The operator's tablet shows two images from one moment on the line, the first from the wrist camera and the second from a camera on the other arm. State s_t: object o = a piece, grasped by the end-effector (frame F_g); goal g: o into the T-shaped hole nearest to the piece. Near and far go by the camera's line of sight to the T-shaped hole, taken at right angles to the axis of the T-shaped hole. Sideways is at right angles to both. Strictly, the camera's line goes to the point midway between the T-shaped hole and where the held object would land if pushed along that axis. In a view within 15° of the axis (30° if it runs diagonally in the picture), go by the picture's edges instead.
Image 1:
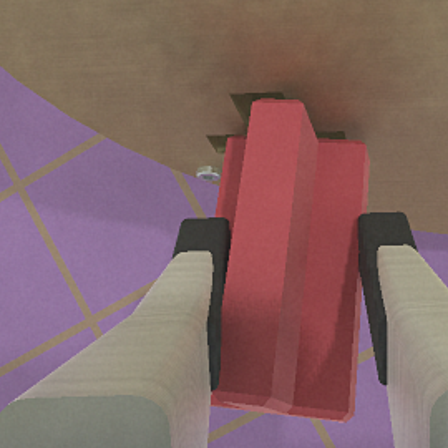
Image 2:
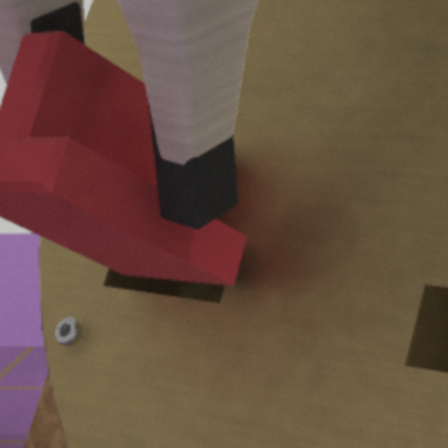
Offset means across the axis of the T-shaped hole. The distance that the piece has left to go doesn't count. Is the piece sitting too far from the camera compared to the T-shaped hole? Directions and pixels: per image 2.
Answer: No
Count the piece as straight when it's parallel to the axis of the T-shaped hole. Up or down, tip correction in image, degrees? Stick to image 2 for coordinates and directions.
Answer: Down 3°
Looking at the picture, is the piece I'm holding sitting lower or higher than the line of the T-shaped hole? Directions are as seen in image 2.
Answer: higher
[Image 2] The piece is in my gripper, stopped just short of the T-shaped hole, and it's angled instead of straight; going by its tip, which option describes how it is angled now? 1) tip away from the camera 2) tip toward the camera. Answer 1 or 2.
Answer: 2
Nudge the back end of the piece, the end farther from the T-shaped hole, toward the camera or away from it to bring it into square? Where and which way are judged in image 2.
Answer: Toward the camera
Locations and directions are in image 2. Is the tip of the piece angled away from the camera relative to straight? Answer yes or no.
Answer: no
